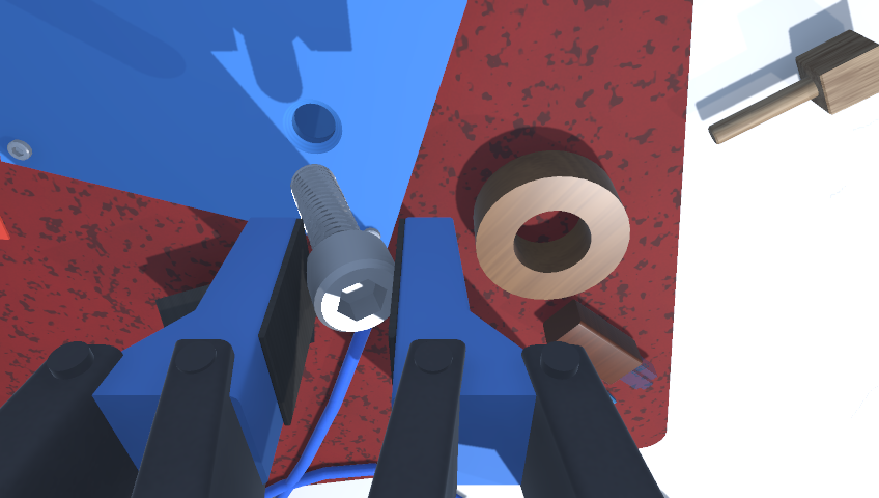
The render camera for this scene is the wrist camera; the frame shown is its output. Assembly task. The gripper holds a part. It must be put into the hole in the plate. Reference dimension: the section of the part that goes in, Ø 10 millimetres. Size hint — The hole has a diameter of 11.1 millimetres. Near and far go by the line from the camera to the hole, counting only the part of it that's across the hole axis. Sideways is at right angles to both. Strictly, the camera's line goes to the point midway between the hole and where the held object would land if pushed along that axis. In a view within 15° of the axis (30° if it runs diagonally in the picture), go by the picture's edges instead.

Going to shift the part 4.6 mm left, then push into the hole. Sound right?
Not yet. Tilt the part's back end 19° left and 10° to the far side, pivoting on its tip. Then make that move, and slide it straight in.
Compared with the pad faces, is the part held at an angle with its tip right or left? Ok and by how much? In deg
22° left
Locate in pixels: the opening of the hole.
(312, 127)
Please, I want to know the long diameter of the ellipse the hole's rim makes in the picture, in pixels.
45
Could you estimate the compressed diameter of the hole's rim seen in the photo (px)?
38
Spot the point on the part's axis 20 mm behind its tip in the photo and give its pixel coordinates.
(333, 231)
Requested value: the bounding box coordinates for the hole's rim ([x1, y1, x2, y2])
[290, 106, 334, 146]
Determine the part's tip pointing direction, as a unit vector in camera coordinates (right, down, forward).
[-0.37, -0.54, 0.76]
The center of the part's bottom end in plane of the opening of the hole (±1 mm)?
no
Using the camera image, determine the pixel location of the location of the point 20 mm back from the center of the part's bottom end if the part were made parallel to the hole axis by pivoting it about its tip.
(293, 236)
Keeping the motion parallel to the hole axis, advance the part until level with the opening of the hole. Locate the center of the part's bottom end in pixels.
(330, 134)
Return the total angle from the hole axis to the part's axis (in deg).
22
